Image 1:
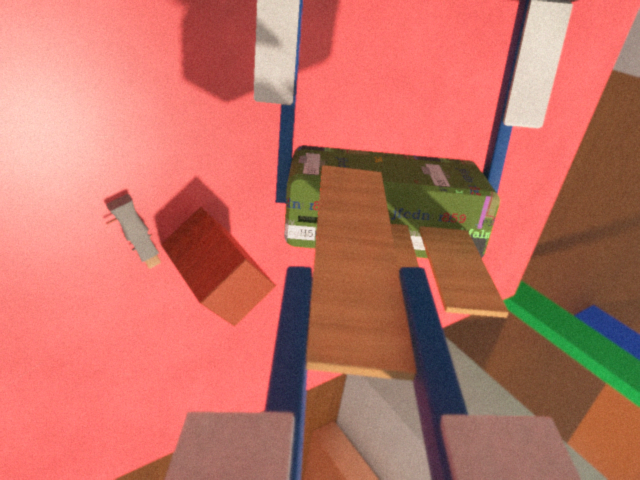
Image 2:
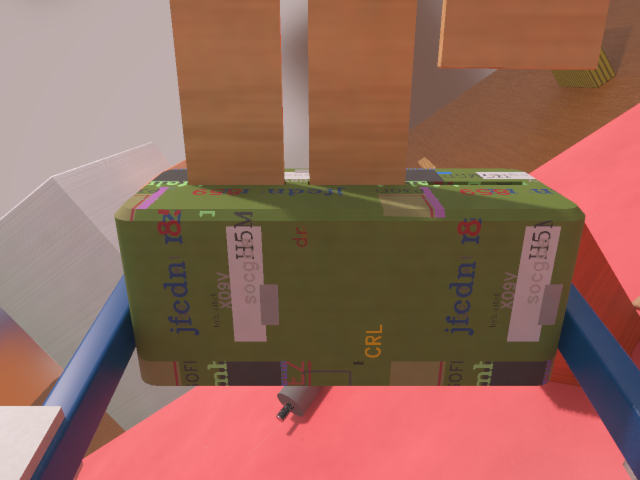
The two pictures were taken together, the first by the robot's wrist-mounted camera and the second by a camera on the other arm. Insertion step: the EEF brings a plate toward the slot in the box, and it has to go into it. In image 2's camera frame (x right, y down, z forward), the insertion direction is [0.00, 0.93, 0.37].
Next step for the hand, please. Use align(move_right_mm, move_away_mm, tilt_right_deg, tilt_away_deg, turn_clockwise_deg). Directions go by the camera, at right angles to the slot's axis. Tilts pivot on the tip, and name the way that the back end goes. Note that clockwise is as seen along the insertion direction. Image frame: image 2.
align(-3.7, 32.5, 0, -2, -2)
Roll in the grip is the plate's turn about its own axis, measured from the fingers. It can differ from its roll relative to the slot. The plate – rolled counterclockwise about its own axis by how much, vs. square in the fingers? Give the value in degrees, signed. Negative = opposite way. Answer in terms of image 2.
-6.8
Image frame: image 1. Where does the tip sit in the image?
x=351, y=171
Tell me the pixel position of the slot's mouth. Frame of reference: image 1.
x=322, y=220
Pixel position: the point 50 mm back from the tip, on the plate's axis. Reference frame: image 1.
x=355, y=252
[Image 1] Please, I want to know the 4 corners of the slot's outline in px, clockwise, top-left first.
x=298, y=215, x=348, y=219, x=347, y=226, x=297, y=221
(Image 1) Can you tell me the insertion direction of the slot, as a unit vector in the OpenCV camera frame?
[0.03, -0.49, 0.87]
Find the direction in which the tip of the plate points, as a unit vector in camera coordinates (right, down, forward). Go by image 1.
[0.04, -0.52, 0.85]
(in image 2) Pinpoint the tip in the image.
x=515, y=68
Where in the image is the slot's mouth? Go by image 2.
x=476, y=183
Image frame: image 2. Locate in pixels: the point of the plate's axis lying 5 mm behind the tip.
x=521, y=27
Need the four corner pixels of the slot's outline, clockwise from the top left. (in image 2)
x=425, y=181, x=522, y=181, x=528, y=185, x=428, y=185
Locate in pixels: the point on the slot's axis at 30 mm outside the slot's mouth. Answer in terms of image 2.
x=495, y=27
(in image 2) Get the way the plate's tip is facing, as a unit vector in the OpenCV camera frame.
[-0.01, 0.94, 0.34]
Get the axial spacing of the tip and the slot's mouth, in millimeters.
24.0 mm
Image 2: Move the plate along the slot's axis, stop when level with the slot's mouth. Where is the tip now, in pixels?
x=491, y=239
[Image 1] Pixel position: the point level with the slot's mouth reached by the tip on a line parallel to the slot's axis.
x=349, y=148
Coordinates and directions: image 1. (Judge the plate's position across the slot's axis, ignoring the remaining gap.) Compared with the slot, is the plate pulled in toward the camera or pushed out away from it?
Pulled in
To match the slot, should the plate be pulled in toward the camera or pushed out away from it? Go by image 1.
Pushed out
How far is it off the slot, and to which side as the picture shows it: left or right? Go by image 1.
10.7 mm to the right
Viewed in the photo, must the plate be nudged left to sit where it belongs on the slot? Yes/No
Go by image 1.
Yes
